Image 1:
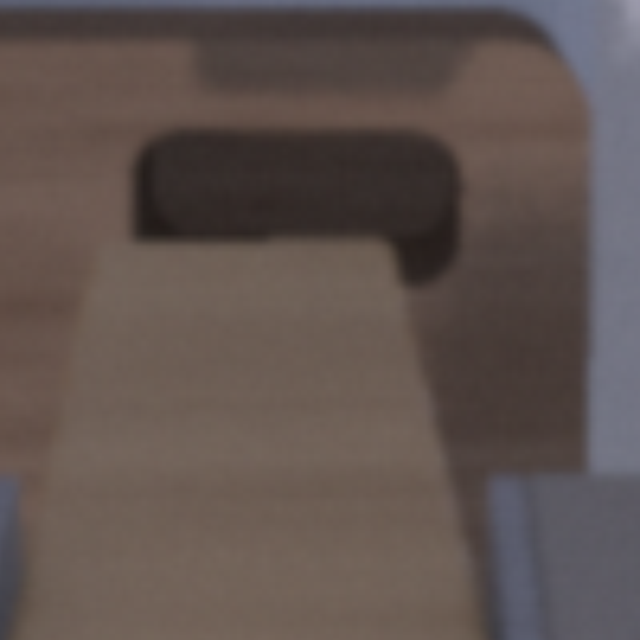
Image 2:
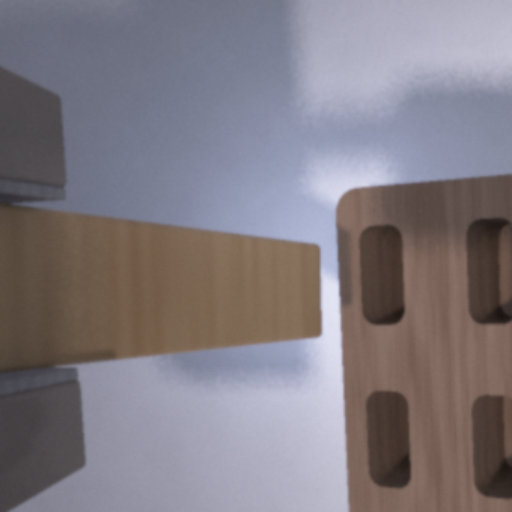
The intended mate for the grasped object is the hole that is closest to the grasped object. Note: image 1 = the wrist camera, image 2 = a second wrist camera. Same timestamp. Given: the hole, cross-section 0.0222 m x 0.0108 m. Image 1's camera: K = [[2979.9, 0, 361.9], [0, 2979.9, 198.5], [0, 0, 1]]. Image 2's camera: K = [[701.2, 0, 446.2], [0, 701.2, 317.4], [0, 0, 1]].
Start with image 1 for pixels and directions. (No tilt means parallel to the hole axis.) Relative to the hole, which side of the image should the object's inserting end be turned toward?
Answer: Right

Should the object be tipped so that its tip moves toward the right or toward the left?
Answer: Its tip should move toward the right.

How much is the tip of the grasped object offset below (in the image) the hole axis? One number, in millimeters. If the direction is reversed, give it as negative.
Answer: 0

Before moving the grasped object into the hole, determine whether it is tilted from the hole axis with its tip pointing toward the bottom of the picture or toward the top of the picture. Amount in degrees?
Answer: Up, 2°

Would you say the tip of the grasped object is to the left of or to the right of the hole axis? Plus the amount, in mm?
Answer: Left, 2 mm

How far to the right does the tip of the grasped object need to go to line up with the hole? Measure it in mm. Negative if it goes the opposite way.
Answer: 2
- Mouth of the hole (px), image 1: [296, 209]
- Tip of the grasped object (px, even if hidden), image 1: [243, 289]
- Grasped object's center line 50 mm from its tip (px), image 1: [246, 560]
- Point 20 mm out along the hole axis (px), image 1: [289, 260]
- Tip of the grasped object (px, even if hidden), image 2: [309, 291]
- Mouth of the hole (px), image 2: [381, 275]
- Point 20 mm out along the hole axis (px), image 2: [334, 277]
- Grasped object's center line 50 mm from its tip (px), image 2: [84, 289]
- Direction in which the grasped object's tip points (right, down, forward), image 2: [0.35, -0.03, 0.94]
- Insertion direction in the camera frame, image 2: [0.38, -0.07, 0.92]
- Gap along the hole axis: 29 mm
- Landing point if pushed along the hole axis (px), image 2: [382, 286]
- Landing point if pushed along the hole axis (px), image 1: [260, 210]

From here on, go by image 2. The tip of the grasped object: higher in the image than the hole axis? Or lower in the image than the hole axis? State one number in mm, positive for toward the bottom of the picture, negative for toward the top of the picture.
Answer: 2

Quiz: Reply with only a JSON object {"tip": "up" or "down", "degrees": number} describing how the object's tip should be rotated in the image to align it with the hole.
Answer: {"tip": "up", "degrees": 2}

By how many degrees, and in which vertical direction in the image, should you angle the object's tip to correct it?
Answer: 2° up
